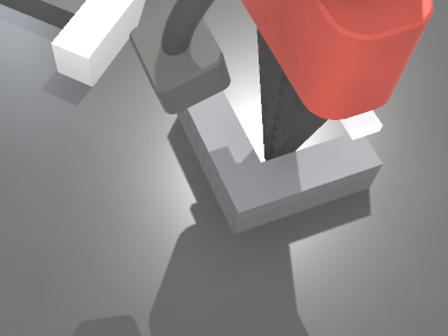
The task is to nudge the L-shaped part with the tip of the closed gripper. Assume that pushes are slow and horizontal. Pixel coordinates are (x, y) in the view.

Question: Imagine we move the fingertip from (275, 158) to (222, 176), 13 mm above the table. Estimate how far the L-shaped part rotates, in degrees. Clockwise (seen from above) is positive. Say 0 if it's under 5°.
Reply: 0
